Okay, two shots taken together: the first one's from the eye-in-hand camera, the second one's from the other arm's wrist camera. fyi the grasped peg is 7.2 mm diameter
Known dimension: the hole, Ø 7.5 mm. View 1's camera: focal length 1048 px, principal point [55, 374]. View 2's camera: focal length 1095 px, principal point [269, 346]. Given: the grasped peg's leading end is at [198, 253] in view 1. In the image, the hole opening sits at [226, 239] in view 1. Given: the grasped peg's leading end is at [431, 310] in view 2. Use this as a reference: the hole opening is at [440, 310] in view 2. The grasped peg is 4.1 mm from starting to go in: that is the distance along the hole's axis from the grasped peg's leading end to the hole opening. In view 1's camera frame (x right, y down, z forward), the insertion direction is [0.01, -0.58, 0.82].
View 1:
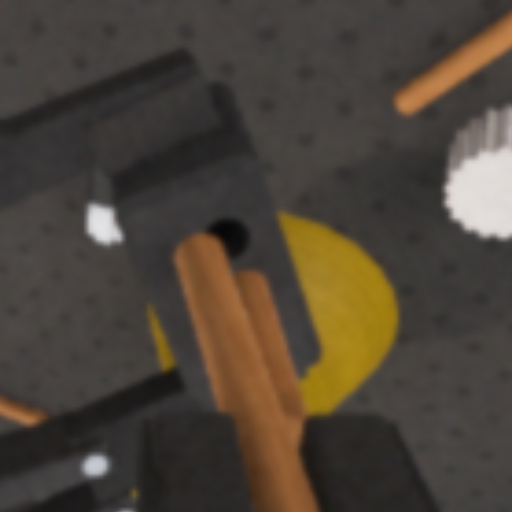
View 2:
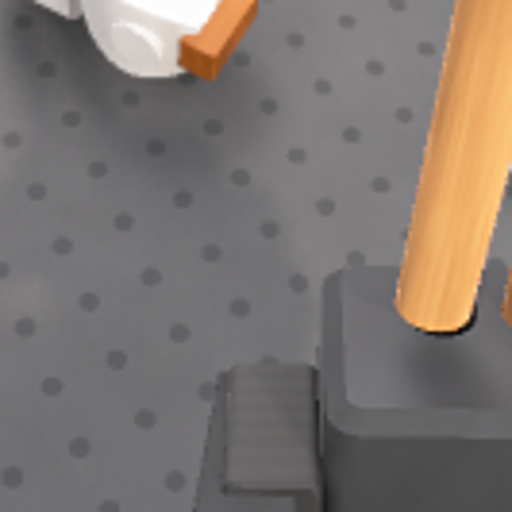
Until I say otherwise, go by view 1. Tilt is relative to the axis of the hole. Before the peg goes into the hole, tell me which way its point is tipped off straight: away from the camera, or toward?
Toward
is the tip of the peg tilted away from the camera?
no
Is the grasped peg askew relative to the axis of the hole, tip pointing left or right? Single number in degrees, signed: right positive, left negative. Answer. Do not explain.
-3.1
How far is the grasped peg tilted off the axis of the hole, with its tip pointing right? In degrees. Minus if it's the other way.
-3.1
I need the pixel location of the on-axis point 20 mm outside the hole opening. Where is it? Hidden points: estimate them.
[244, 308]
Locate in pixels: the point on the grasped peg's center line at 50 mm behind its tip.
[274, 484]
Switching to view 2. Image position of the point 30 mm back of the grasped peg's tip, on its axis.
[501, 15]
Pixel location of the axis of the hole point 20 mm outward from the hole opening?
[466, 145]
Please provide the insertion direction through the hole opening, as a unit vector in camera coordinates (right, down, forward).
[0.00, 0.70, 0.71]
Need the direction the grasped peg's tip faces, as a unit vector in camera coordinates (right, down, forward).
[-0.08, 0.73, 0.67]
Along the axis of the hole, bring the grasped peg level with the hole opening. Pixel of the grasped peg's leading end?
[427, 340]
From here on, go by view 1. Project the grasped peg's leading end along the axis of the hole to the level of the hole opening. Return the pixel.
[195, 240]
